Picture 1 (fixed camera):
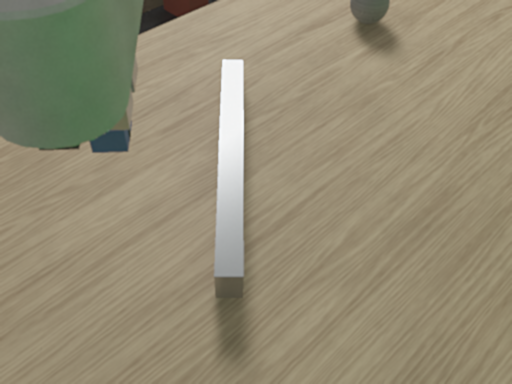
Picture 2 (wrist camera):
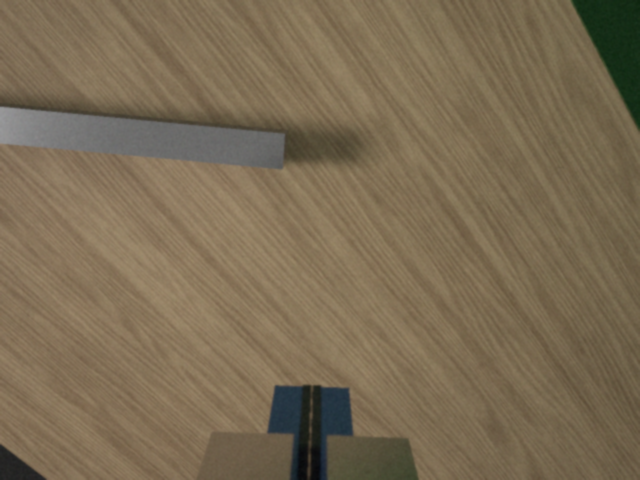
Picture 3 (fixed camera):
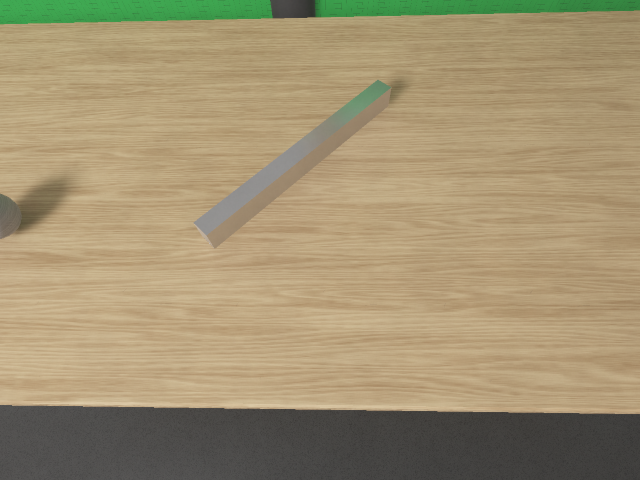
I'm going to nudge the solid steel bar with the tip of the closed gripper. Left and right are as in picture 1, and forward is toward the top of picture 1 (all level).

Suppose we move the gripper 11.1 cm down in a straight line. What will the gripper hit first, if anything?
Nothing
